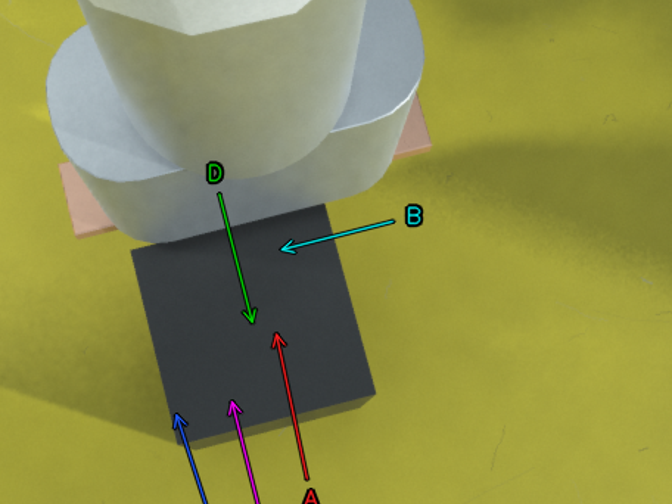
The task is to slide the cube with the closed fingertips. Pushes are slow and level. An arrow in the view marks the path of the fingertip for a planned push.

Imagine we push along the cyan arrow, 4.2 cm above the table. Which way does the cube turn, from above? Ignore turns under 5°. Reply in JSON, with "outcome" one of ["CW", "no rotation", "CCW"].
{"outcome": "CCW"}
